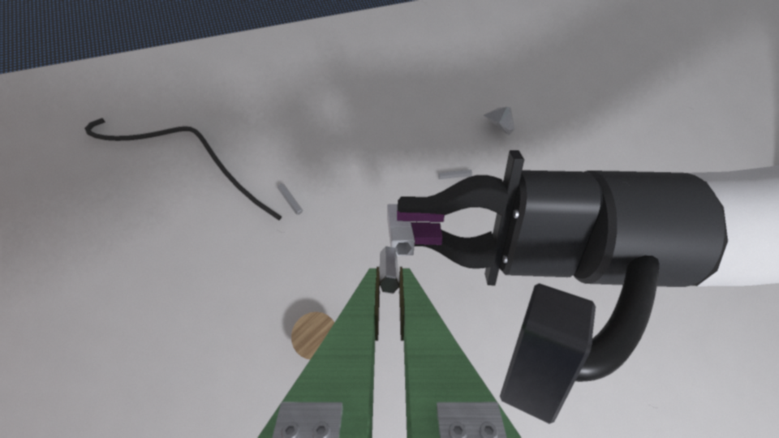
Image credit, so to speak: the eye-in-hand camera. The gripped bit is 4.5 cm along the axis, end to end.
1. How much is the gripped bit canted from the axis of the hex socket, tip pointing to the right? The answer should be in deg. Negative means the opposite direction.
0.8
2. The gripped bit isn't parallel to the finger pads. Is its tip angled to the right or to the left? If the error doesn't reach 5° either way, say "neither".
neither
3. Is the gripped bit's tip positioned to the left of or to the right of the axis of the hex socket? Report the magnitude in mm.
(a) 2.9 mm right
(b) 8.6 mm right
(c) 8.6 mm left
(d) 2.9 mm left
c
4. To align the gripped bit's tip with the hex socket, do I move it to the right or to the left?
right
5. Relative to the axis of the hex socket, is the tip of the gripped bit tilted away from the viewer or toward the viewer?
away
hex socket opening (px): (403, 248)
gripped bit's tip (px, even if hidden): (388, 253)
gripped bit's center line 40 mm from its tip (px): (389, 281)
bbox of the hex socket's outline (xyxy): [394, 242, 411, 254]
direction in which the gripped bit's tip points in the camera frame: [-0.01, -0.23, 0.97]
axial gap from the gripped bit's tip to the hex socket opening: 3.5 mm
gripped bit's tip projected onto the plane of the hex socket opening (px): (388, 249)
